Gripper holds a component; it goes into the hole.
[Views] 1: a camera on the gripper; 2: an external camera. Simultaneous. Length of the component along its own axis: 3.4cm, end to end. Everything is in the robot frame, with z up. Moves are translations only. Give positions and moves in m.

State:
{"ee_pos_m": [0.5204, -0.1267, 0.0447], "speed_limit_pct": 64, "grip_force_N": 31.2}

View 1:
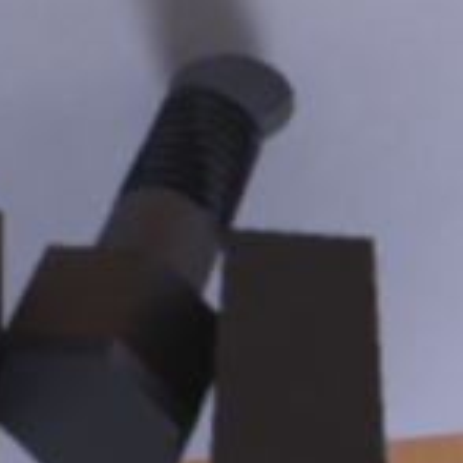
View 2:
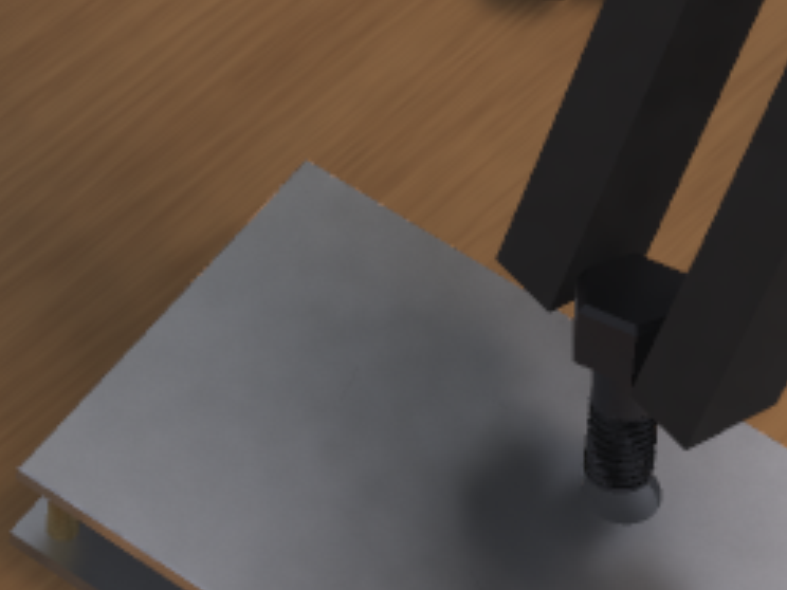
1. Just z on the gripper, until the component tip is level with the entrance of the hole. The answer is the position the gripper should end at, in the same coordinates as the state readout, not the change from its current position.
[0.5204, -0.1267, 0.0417]
